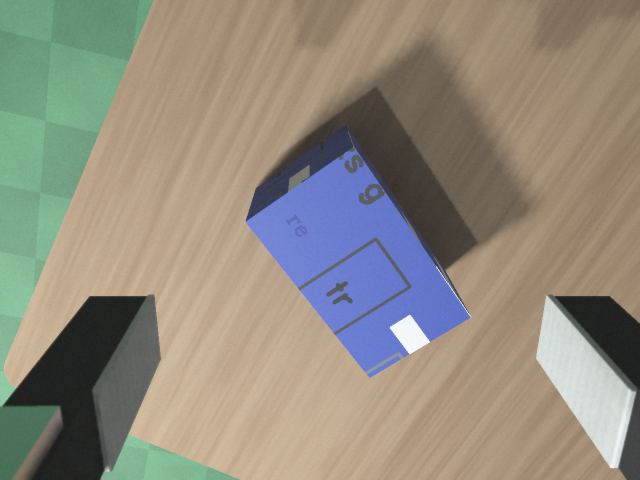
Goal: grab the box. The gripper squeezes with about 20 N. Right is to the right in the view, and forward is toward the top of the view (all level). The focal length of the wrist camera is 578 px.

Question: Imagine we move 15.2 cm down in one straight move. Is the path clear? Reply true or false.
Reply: true
